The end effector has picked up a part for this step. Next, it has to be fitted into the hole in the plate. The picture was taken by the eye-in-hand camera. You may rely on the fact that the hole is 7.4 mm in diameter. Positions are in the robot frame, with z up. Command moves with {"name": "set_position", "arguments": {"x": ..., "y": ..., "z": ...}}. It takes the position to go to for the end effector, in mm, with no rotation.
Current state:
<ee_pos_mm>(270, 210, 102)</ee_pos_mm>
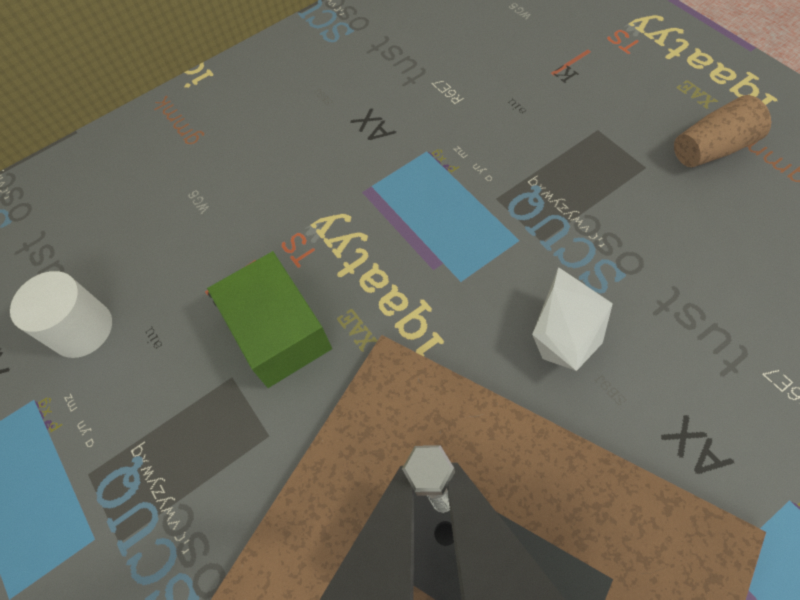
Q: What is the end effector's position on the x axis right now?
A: 270
